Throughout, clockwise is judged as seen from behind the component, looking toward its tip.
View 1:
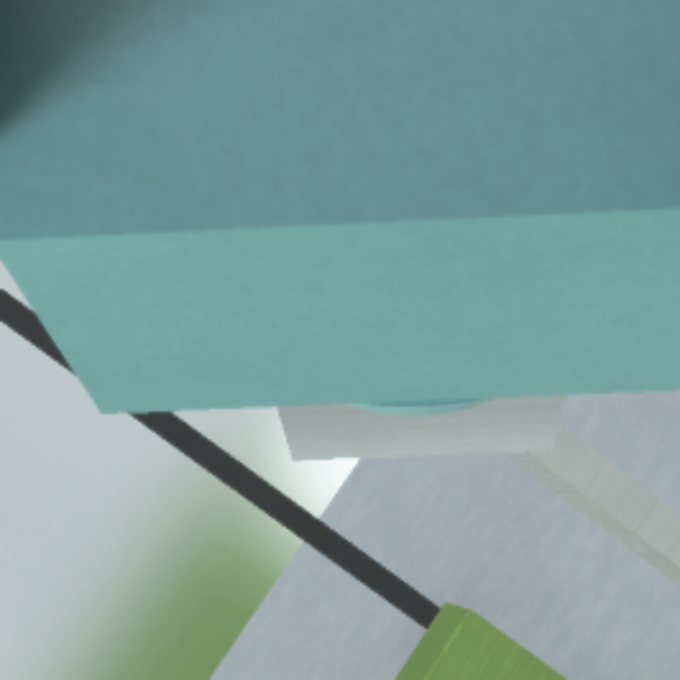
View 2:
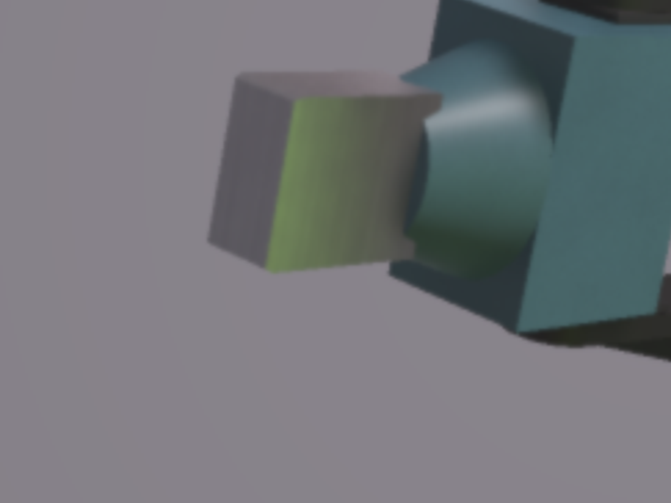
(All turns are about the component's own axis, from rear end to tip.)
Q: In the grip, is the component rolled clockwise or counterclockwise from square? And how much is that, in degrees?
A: Counterclockwise, 2°
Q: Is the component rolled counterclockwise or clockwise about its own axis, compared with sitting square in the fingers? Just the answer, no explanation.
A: Counterclockwise
